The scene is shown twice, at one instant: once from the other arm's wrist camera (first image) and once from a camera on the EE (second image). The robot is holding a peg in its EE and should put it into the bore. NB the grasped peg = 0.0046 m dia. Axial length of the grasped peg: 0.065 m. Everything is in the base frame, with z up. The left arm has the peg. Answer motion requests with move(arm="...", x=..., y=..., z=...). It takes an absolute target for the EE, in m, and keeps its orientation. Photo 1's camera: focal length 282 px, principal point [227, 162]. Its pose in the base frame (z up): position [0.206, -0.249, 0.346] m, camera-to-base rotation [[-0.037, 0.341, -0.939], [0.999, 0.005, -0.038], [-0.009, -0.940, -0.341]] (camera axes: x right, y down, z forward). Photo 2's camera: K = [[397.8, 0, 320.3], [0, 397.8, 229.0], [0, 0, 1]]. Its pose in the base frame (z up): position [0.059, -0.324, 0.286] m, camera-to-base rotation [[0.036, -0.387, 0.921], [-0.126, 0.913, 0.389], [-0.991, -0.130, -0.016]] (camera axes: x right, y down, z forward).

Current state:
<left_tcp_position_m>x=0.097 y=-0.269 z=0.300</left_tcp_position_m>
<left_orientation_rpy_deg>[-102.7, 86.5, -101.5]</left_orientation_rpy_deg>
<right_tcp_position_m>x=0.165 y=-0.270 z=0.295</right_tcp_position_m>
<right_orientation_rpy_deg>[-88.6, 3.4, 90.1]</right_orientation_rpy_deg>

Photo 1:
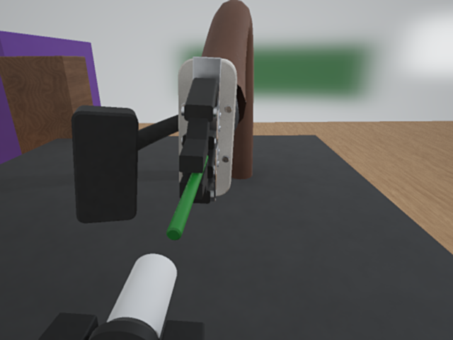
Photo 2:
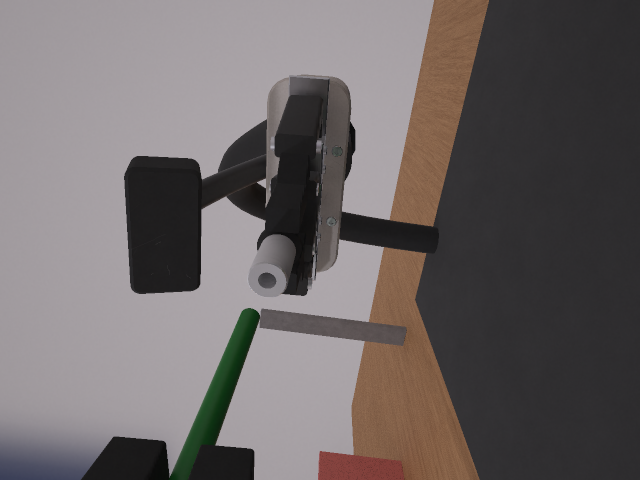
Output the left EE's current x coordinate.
0.097 m
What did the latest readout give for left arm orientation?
[-102.7, 86.5, -101.5]
